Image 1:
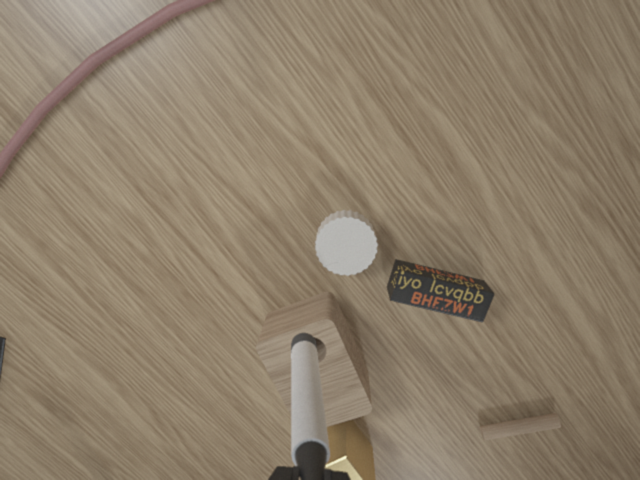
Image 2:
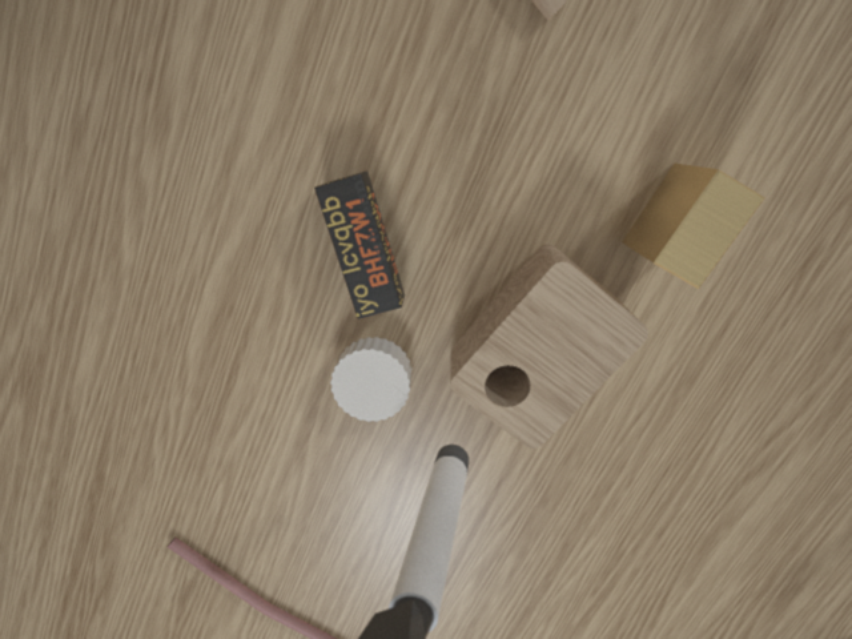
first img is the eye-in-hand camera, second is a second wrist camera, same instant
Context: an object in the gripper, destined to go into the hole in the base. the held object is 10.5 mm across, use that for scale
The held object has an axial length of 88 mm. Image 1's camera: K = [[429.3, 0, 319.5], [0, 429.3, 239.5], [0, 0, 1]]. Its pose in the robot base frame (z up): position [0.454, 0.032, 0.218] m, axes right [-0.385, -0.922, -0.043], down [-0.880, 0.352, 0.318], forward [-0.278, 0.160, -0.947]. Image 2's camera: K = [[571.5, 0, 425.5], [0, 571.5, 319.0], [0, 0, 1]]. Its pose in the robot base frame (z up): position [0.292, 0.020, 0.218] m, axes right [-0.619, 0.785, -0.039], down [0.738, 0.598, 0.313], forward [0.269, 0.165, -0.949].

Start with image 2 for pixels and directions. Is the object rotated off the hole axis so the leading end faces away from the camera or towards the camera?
Away
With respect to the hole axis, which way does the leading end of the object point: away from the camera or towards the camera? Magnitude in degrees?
Away, 4°
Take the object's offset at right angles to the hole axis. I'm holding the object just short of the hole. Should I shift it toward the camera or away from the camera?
I should shift it toward the camera.
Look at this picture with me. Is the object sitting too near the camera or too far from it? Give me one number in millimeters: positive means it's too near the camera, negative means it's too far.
-9.0 mm
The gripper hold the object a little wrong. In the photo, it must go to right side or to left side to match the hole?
Right side
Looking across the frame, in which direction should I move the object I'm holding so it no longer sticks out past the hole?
To the right.
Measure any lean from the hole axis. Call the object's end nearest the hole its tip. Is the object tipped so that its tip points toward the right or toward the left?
Its tip points toward the right.
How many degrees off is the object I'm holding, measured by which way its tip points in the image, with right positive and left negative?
7°
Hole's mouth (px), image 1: (310, 350)
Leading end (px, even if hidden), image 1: (303, 342)
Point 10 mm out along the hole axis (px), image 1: (308, 362)
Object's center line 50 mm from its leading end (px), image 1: (308, 417)
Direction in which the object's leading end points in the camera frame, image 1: [-0.07, -0.23, 0.97]
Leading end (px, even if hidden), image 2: (453, 457)
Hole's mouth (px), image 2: (507, 386)
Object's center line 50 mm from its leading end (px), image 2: (426, 562)
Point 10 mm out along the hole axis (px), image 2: (510, 398)
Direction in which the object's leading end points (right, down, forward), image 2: [0.17, -0.26, 0.95]
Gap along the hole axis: 28.9 mm
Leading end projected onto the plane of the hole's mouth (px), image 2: (452, 414)
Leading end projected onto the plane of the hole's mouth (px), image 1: (308, 310)
